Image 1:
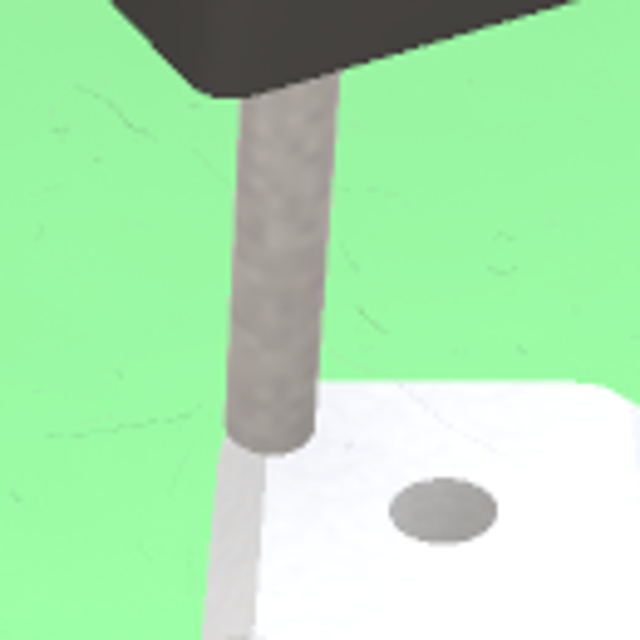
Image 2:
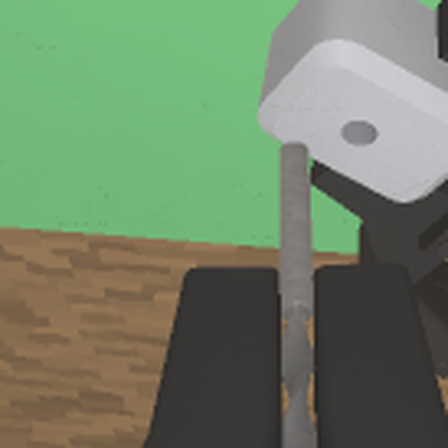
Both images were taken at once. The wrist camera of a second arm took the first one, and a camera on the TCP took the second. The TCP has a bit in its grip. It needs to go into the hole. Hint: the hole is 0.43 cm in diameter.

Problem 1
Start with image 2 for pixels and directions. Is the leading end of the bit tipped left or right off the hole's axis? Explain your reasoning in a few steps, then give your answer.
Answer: Leading end at (293, 150)
30 mm back along its center line: (298, 370)
If it were straight, that would be at (262, 372)
The difference has a component of 35.7 px right
At about 10.2 px/mm, that's 35.7 / 10.2 = 3.5 mm
Its rear end leans asin(3.5 / 30) = 7° that way, so its leading end points left
=> left

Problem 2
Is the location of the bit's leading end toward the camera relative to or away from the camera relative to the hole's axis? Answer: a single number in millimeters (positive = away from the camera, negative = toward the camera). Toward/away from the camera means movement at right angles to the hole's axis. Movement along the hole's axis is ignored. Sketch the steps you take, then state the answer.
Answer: Image 2: leading end at (293, 150), hole at (359, 133)
Image 1: leading end at (269, 431), hole at (443, 510)
Let g be the gap along the axis, d the offset away from image 2's camera, and s the offset to the right in image 2
s ≈ -7.5 mm
In image 2 it looks 2.7 mm out along the axis: 0.71 g + 0.7 d + 0.03 s = 2.7
In image 1 it looks 3.1 mm out along the axis: 0.8 g - 0.29 d - 0.53 s = 3.1
Solving: g = 0.3 mm, d = 3.9 mm
=> 3.9

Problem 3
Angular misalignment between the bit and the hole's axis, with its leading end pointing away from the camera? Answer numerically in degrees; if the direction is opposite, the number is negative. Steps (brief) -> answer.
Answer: Leading end at (293, 150)
30 mm back along its center line: (298, 370)
If it were straight, that would be at (262, 372)
The difference has a component of 5.6 px toward the camera
At about 5.79 px/mm, that's 5.6 / 5.79 = 1.0 mm
Its rear end leans asin(1.0 / 30) = 2° that way, so its leading end points away from the camera
=> 2

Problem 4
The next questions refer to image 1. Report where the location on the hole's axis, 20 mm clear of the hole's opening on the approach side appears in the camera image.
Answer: (443, 53)

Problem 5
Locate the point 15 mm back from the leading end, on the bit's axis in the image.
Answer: (287, 121)

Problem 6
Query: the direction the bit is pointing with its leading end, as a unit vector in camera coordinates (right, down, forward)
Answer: [-0.10, 0.69, 0.71]

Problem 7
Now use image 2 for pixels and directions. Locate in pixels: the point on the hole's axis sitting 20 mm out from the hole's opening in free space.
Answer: (348, 272)

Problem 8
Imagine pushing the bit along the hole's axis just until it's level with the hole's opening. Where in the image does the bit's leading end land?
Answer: (294, 148)

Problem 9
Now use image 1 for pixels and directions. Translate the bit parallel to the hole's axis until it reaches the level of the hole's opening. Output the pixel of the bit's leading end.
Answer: (269, 438)

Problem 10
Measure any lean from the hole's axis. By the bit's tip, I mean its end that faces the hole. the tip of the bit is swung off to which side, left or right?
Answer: left

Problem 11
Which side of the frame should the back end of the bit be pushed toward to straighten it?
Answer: Left
